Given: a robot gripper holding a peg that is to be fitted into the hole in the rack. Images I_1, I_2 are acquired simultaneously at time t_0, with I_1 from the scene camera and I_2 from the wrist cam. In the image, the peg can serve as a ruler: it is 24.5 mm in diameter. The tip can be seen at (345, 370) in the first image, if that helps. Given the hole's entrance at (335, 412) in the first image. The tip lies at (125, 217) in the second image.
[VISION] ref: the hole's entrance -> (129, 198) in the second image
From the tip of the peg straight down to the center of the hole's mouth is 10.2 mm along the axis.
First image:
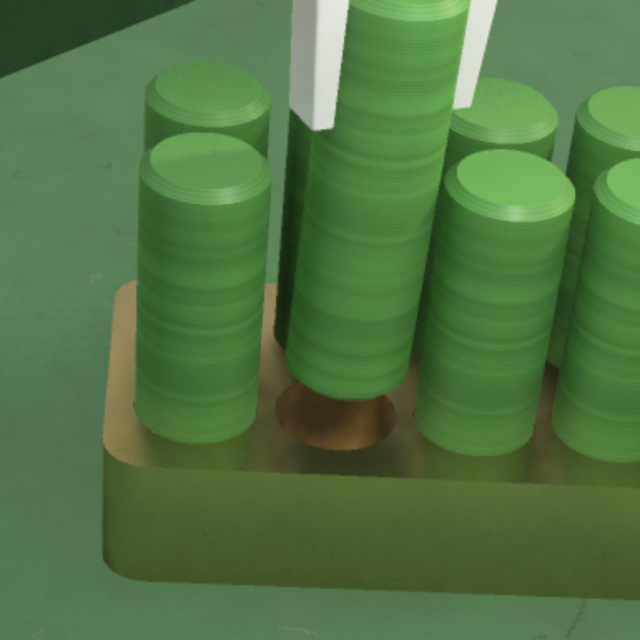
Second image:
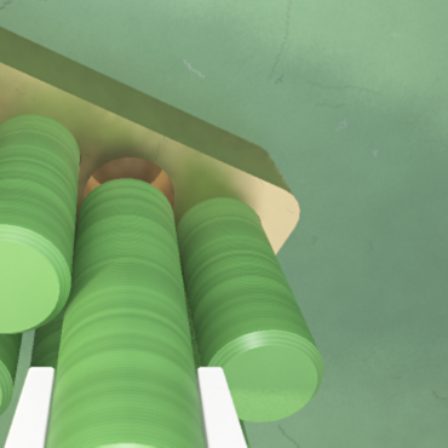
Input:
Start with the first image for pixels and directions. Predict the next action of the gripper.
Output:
Tilt the peg's back end 2 degrees left, pivoting on its tip. Shift the peg 1 mm left and 1 mm to the near side. Then push it straight in.
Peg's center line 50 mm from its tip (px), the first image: (378, 147)
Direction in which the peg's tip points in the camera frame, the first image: [-0.12, 0.75, 0.66]
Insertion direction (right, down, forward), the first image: [-0.08, 0.74, 0.66]
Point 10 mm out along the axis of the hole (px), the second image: (130, 217)
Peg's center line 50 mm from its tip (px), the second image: (125, 352)
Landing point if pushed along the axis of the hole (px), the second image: (124, 198)
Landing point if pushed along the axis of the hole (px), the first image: (341, 411)
